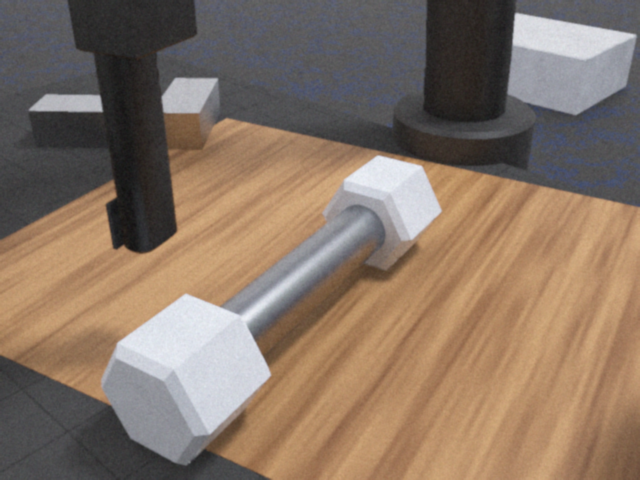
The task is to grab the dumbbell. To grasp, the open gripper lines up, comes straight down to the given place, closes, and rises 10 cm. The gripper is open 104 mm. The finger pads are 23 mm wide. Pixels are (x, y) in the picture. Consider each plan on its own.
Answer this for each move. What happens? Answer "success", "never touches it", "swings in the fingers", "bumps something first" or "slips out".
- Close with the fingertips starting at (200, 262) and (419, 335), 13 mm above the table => success
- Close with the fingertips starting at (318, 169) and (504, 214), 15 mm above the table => never touches it
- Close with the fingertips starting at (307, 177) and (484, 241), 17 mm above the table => swings in the fingers
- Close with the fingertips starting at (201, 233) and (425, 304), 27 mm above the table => slips out
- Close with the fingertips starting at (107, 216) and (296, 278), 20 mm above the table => bumps something first
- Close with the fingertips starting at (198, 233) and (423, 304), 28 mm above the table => slips out
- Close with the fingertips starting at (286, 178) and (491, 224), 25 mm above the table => slips out
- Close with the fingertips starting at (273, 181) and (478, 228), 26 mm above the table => slips out
